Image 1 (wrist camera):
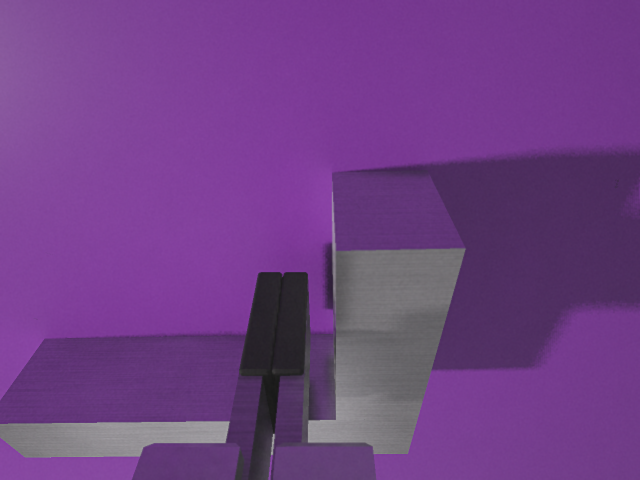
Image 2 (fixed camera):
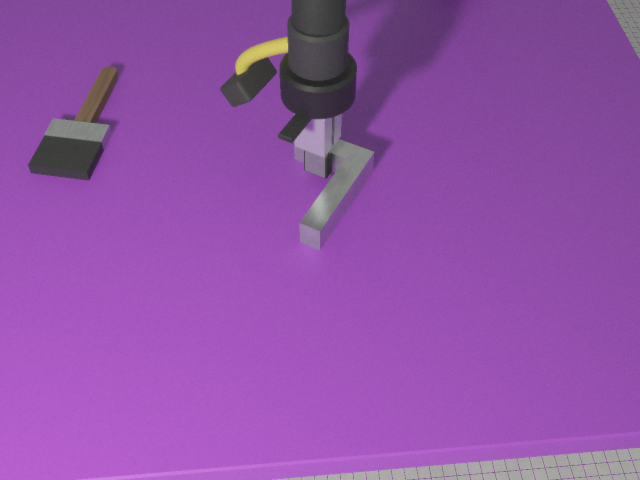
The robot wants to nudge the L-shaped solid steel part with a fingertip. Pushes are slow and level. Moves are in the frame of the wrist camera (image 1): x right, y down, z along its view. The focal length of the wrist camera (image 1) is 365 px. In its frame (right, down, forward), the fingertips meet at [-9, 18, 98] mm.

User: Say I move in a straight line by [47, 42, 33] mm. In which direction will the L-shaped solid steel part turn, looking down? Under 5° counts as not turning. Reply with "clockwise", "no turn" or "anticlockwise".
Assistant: clockwise

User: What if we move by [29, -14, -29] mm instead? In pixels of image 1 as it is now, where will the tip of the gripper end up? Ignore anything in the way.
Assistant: [424, 257]
